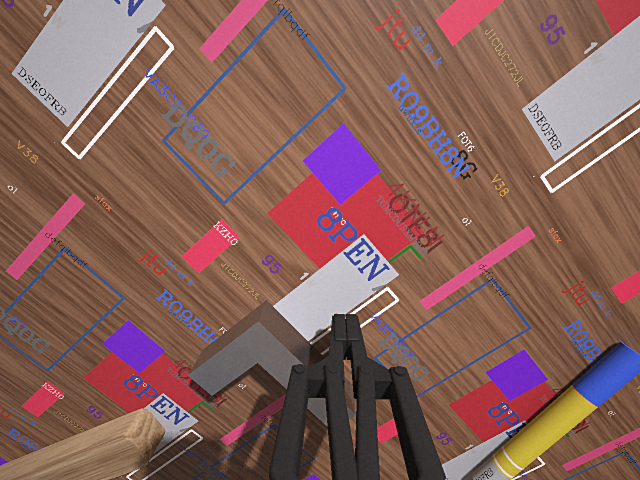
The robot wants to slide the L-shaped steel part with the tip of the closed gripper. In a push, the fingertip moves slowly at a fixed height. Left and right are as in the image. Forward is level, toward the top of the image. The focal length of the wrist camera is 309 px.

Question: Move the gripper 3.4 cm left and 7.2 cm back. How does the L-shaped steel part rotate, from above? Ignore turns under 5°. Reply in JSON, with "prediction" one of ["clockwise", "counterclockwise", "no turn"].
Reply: {"prediction": "clockwise"}
